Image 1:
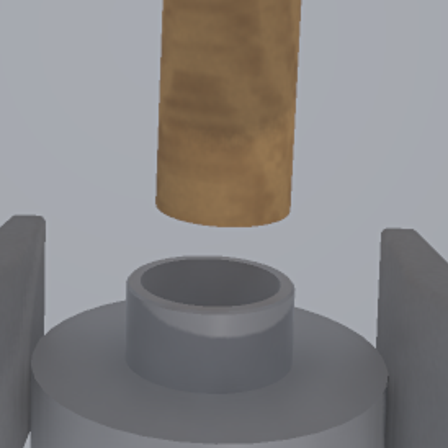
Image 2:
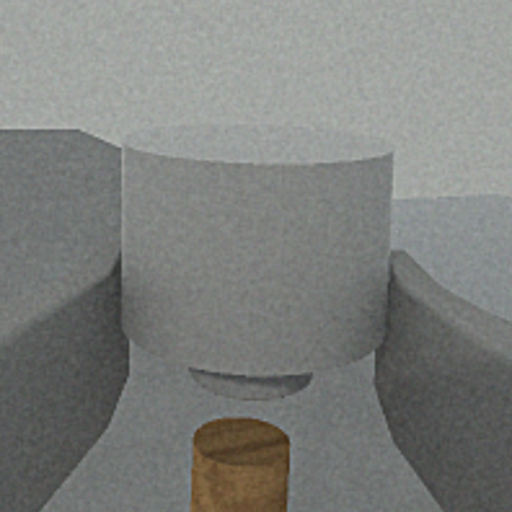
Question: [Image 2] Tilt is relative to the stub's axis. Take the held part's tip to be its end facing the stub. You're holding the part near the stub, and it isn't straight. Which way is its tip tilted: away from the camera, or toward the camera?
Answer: away
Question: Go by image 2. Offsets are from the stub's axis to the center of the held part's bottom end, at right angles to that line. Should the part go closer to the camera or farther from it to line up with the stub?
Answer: Closer
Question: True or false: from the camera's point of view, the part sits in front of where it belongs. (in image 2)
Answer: False
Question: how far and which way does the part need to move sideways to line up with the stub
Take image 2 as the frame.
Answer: 1.0 mm left
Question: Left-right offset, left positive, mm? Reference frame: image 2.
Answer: -1.0 mm
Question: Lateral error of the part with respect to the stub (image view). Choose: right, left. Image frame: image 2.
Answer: Right
